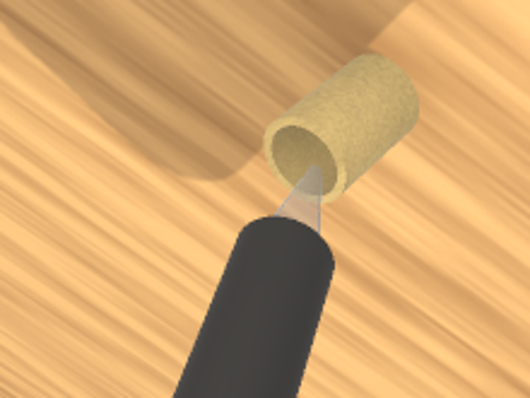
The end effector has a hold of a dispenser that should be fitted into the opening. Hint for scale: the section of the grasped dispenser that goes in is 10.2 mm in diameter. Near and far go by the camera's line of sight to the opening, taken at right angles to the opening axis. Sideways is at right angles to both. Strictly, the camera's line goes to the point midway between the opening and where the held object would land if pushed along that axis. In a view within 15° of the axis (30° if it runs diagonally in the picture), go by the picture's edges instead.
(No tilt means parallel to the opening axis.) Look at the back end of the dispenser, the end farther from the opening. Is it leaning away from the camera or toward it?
Toward it
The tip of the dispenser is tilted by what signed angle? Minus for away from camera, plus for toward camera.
-13°
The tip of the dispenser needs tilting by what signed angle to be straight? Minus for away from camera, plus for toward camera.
+13°
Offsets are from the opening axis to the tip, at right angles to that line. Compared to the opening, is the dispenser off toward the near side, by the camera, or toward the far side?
Toward the near side, 2.2 mm.
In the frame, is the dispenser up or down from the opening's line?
It's down from the line in the frame.
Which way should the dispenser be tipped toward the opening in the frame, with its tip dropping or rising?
dropping
